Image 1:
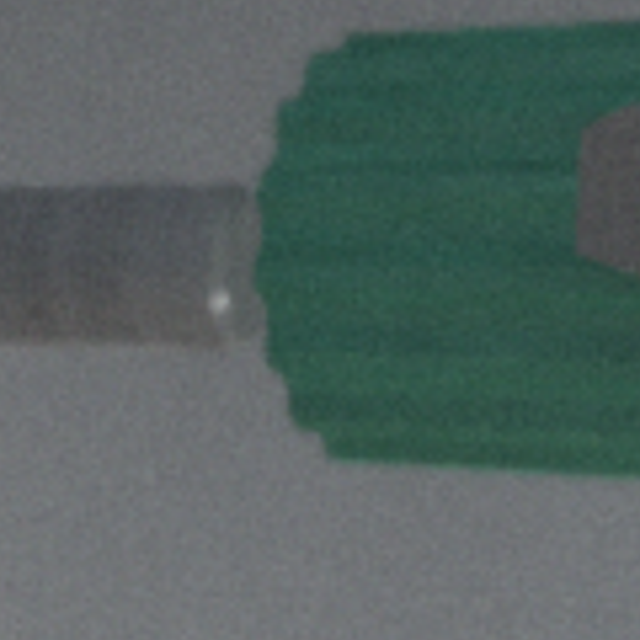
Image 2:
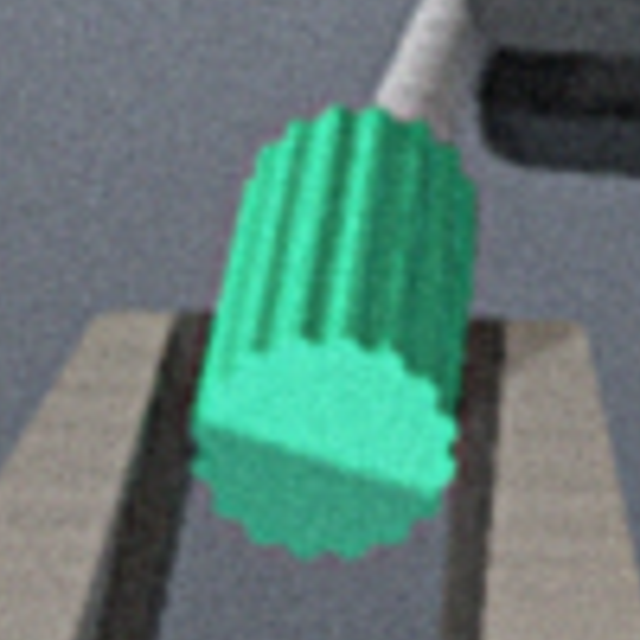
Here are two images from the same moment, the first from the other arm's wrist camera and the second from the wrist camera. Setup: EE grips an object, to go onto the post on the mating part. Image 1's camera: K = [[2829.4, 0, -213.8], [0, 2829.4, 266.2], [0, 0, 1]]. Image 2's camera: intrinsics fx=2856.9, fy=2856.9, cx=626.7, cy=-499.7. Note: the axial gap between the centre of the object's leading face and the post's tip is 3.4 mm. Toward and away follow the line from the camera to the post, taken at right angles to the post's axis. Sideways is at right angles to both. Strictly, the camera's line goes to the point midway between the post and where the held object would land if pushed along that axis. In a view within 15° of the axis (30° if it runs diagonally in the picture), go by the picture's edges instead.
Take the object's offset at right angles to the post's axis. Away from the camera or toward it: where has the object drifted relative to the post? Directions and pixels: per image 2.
Away from it
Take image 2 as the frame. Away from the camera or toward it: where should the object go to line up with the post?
Toward it
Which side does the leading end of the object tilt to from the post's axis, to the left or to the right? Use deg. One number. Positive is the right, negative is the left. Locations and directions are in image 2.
-9
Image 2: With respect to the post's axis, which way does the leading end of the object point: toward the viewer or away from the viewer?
Away
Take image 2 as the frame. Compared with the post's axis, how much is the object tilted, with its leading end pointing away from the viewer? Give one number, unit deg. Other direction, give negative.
5
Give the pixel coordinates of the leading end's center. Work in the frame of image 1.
(360, 249)
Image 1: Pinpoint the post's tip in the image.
(251, 268)
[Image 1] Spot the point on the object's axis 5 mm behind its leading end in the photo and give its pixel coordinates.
(497, 250)
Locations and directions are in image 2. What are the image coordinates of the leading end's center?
(362, 207)
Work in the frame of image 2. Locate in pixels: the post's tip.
(394, 168)
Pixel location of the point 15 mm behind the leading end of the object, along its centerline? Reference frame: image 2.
(339, 351)
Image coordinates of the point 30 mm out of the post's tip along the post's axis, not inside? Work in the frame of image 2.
(260, 474)
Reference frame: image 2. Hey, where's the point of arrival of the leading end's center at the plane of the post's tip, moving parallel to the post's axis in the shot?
(376, 176)
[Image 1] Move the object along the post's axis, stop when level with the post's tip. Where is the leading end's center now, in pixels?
(264, 248)
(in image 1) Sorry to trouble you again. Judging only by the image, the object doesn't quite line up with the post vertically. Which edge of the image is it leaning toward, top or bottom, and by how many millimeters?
Top, 0.7 mm
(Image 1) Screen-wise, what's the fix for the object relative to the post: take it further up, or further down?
Take it further down on the screen.
